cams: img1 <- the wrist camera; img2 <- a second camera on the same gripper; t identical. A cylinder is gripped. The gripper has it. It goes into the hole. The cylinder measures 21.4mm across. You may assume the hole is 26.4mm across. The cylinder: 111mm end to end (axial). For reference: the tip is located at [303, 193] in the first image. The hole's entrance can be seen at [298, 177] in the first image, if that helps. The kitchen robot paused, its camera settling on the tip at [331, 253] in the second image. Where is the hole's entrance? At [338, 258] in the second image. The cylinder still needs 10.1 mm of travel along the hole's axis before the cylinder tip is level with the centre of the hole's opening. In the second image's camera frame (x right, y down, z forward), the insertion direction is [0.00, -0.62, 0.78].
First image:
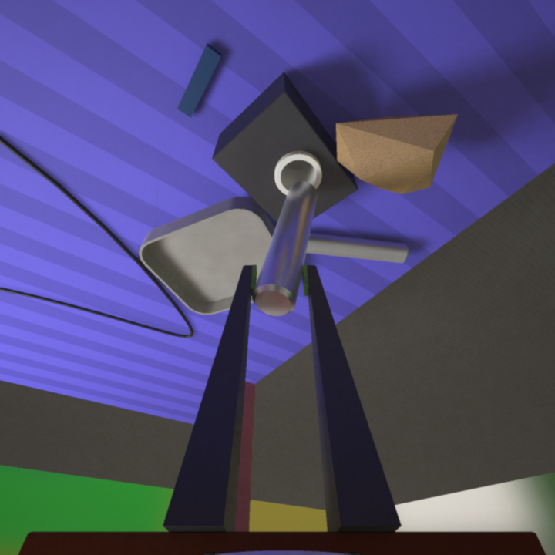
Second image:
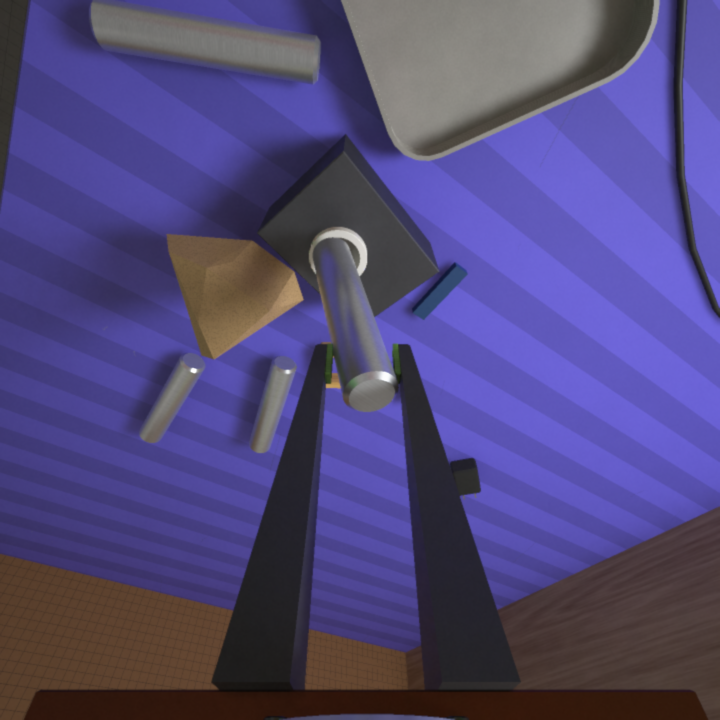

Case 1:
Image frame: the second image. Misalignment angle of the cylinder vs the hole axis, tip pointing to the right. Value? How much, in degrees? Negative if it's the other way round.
-11

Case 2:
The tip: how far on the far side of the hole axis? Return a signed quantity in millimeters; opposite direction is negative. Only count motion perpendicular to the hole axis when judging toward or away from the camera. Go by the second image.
-7.3

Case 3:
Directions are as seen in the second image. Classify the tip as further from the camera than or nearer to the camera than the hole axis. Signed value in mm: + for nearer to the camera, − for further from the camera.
7.3

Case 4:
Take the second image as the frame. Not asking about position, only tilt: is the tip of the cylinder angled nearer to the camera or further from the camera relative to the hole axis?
Nearer

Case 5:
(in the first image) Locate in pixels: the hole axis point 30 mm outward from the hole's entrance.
[300, 199]

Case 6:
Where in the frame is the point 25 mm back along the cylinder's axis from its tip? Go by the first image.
[298, 211]

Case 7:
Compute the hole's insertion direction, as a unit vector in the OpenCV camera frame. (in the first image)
[0.00, -0.71, 0.70]

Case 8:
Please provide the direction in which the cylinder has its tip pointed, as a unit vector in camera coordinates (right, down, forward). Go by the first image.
[0.19, -0.66, 0.73]

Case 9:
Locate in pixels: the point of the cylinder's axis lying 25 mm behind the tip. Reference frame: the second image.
[337, 276]

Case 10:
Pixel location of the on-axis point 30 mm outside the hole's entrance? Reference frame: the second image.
[335, 282]

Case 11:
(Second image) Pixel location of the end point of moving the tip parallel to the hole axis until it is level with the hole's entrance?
[331, 246]

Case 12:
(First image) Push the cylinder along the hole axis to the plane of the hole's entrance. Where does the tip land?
[302, 186]

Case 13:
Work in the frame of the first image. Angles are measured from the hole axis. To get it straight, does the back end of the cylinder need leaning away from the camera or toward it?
Away from the camera

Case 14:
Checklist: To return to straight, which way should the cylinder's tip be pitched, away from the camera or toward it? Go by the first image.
The tip should be pitched 5° toward the camera.

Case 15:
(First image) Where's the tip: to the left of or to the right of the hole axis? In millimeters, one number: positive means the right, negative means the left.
2.3

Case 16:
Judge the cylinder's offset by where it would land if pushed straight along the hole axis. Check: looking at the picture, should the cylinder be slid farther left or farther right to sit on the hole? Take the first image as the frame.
Farther left
